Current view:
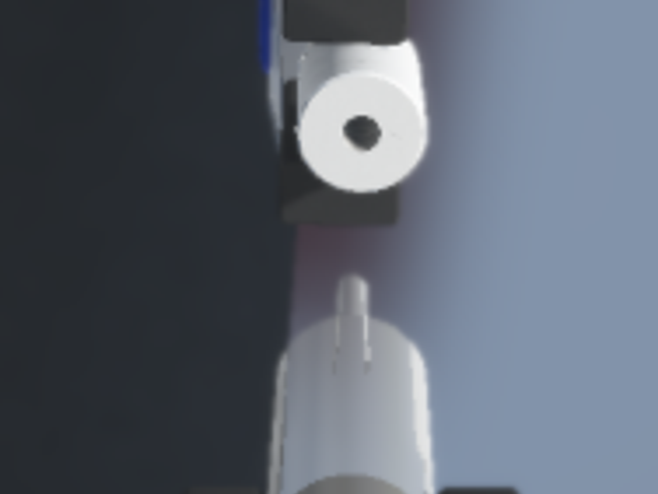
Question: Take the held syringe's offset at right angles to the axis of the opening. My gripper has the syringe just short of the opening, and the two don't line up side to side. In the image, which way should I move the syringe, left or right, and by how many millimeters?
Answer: Right, 2 mm
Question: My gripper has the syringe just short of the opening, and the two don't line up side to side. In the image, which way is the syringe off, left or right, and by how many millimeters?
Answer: Left, 2 mm
